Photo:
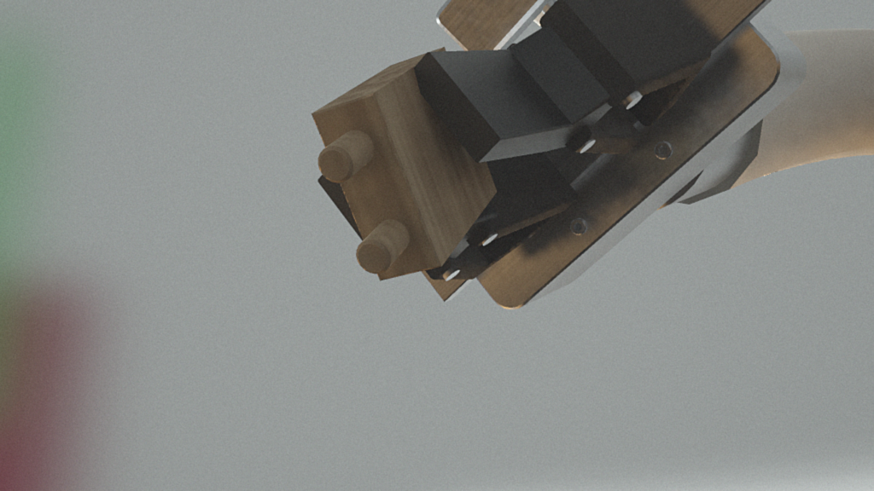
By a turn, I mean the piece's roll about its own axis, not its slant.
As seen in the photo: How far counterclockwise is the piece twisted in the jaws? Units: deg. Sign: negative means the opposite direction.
-28
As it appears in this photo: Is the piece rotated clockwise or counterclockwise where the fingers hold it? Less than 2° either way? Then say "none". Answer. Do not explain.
Clockwise
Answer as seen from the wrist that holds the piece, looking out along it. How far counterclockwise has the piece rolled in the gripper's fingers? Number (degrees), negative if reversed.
28
